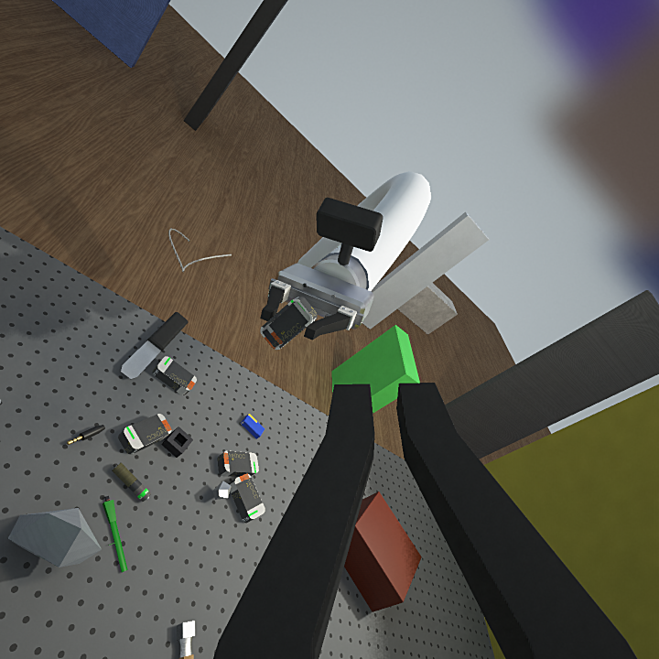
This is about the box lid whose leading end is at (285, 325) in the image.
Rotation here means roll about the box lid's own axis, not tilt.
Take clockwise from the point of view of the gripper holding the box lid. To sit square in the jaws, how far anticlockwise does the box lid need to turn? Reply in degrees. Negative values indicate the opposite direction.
-30
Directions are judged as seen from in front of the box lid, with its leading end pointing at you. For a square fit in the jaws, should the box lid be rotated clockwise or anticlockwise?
anticlockwise
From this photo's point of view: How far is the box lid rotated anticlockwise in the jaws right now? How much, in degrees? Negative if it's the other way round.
-30
